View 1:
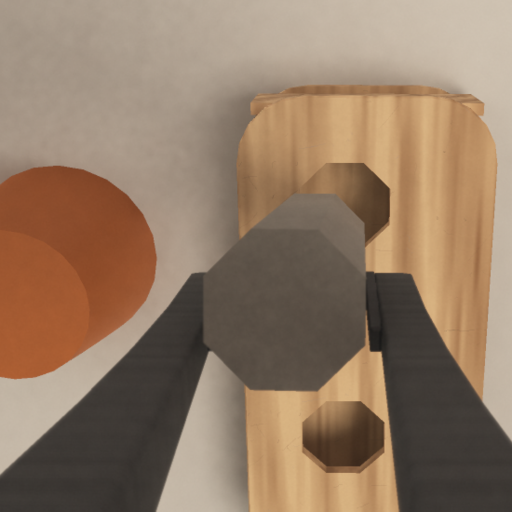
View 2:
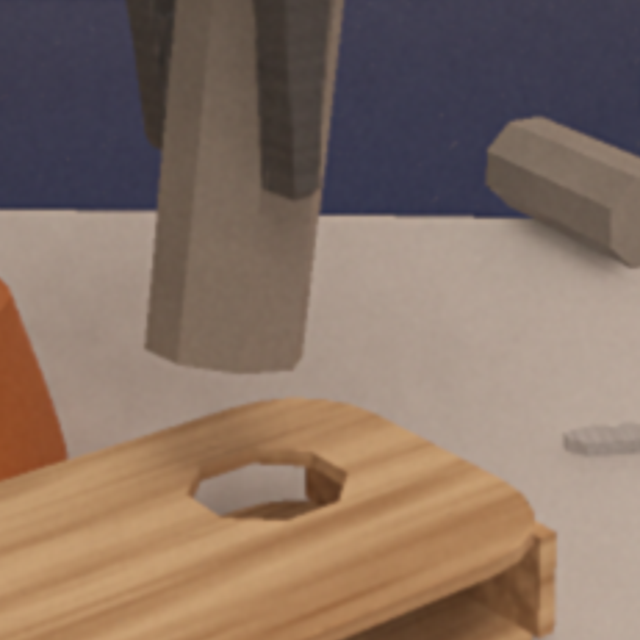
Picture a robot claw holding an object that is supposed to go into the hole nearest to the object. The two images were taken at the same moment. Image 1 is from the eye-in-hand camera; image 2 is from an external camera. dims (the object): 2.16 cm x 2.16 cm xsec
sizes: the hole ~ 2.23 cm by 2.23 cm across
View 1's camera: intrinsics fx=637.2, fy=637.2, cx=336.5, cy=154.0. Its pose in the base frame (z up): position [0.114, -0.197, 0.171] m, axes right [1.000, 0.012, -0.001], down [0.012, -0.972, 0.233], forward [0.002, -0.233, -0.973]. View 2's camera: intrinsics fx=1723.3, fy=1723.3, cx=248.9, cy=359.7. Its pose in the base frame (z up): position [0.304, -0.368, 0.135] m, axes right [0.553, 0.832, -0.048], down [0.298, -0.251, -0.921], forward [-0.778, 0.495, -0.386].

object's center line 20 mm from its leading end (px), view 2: (238, 216)
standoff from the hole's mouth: 19.0 mm
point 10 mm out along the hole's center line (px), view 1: (345, 220)
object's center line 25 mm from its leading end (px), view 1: (304, 265)
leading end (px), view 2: (224, 352)
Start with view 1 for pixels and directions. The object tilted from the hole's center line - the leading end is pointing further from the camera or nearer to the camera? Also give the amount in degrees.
further, 12.0°
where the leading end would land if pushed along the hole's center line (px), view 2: (231, 471)
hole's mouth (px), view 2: (268, 483)
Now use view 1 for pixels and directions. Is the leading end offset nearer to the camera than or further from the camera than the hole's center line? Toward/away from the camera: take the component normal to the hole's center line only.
further
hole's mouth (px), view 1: (344, 206)
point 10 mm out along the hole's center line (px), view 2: (265, 421)
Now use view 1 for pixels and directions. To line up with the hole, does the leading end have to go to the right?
yes
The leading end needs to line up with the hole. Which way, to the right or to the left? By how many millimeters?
right, 6.7 mm
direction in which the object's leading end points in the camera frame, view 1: [0.04, -0.02, 1.00]
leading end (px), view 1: (314, 242)
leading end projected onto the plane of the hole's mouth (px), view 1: (317, 214)
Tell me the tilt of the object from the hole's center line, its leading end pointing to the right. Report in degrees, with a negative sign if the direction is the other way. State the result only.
2.5
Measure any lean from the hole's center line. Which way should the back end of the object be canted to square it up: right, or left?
It should be canted right.
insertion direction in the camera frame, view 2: [0.05, 0.92, 0.39]
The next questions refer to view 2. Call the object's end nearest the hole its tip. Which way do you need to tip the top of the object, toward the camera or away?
toward
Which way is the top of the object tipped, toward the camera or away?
away
